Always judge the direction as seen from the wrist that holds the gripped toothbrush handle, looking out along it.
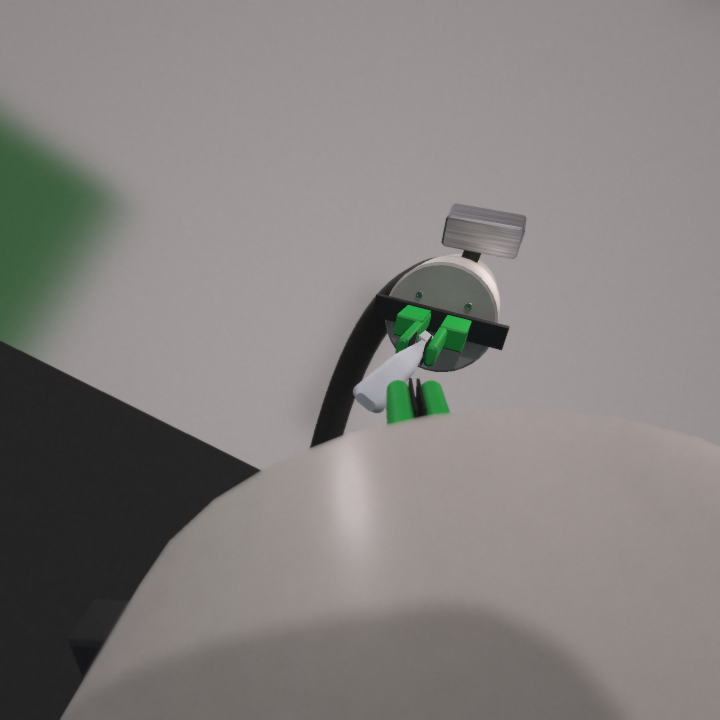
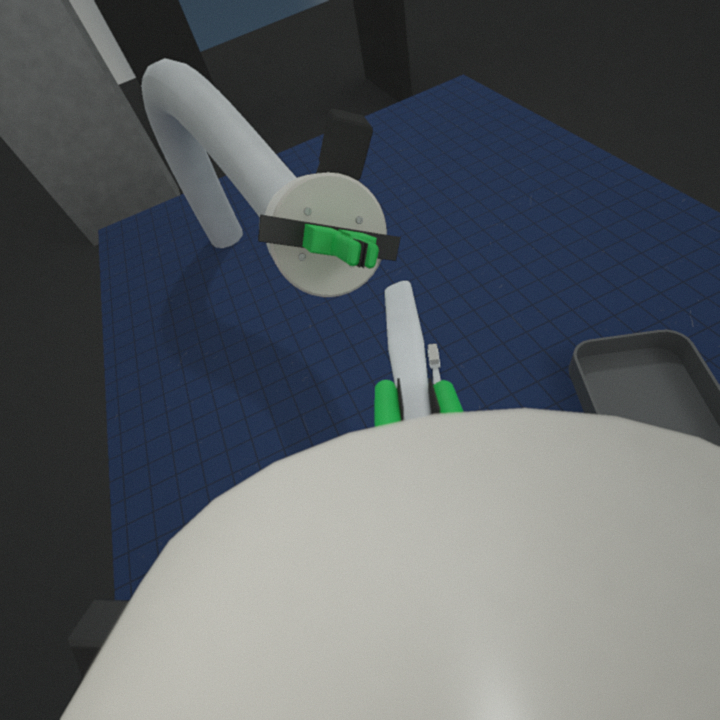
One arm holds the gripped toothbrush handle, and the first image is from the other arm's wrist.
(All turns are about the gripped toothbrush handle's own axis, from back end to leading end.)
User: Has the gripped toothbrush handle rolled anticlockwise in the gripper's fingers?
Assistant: Yes
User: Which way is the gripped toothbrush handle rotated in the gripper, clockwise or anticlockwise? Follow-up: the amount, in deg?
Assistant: 23.2 degrees anticlockwise
